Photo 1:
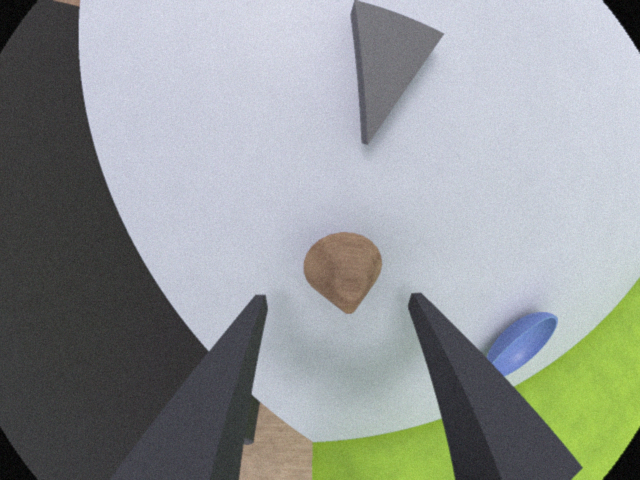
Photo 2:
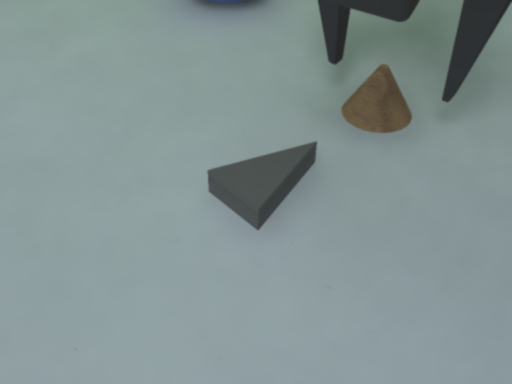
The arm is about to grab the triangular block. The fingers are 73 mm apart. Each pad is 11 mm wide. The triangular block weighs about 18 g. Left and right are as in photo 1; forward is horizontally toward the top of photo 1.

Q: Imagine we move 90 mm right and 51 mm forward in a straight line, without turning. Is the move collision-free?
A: Yes
